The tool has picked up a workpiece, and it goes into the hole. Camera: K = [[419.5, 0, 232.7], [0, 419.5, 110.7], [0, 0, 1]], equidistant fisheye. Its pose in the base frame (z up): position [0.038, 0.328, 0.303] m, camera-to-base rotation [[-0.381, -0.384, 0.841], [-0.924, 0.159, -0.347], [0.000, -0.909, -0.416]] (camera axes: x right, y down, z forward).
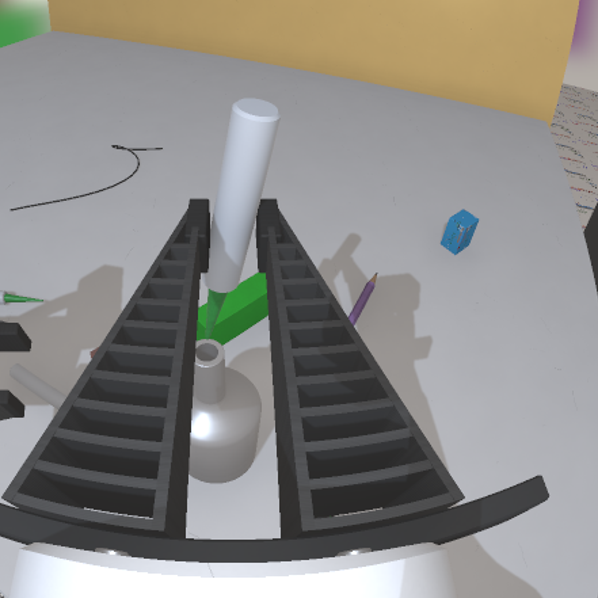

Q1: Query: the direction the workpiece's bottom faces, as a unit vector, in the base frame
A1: [0.07, 0.15, -0.99]
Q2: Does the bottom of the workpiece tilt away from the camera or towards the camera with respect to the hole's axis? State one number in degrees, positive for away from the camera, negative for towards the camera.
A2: 1.5
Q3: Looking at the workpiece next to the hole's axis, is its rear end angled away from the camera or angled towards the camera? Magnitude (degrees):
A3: 1.5° towards
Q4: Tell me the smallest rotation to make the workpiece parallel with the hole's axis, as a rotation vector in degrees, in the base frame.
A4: [-8, 4, 0]
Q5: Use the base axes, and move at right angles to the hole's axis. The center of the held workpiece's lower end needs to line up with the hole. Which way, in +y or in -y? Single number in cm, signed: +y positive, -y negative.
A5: 0.07
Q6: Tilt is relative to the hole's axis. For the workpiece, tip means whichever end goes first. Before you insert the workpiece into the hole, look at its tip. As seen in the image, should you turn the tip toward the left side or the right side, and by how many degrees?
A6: The right side, 9.2 degrees
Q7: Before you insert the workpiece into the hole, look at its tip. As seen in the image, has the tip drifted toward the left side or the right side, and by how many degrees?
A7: The left side, 9.2 degrees
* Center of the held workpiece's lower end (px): [207, 338]
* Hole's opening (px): [206, 352]
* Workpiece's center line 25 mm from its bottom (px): [215, 304]
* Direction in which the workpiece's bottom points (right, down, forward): [-0.16, 0.89, 0.42]
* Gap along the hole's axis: 1.13 cm
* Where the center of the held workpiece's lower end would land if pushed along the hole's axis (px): [208, 351]
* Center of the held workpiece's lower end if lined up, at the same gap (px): [205, 338]
